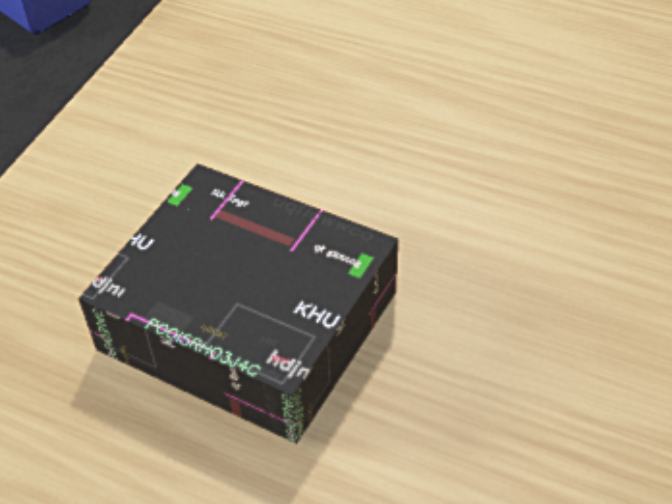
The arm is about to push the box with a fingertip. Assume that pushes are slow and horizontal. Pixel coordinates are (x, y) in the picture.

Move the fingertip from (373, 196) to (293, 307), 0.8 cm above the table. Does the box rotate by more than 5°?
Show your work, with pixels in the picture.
In the picture, it goes mostly down.
The center of mass is at (244, 295). Projected to the push's height, it's at (245, 303).
The push's line passes right of the center of mass.
Pushing down, right of the center of mass, turns it clockwise.
Answer: Yes.
